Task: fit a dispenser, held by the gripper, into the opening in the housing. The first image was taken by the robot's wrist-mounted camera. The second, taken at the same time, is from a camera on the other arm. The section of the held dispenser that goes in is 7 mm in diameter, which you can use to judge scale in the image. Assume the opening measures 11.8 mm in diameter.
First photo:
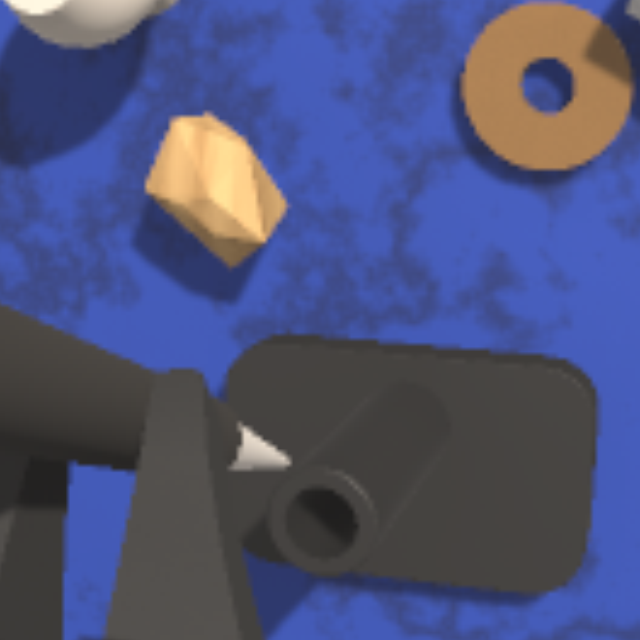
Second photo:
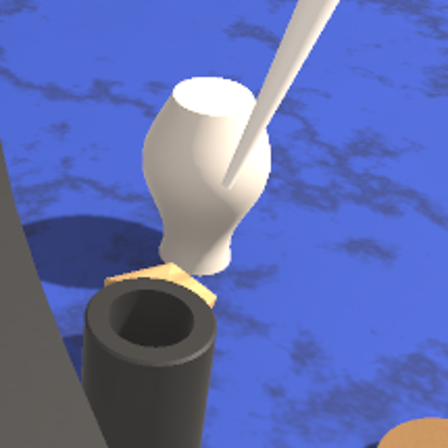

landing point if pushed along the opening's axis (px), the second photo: (214, 271)
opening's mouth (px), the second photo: (150, 317)

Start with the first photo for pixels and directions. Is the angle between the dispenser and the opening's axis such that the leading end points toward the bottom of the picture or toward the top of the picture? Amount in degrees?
20° down

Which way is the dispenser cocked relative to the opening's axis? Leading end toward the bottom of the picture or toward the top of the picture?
down

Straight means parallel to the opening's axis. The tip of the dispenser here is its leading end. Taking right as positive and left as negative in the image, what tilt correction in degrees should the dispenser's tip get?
8°

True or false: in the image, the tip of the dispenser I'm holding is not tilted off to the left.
False
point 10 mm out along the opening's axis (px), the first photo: (301, 545)
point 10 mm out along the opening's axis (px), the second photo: (156, 258)
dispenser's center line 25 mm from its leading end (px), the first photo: (249, 452)

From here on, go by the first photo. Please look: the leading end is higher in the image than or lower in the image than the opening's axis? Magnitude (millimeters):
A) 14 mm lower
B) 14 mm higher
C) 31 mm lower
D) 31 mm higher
B
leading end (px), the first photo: (285, 461)
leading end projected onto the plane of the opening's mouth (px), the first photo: (315, 433)
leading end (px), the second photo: (226, 185)
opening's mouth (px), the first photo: (320, 523)
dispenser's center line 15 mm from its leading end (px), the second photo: (274, 89)
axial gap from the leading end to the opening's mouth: 15 mm

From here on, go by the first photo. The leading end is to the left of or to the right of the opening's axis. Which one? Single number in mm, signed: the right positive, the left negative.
0
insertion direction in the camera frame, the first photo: [0.18, -0.21, 0.96]

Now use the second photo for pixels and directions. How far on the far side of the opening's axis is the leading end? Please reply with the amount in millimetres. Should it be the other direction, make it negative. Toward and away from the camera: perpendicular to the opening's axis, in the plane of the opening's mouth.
12
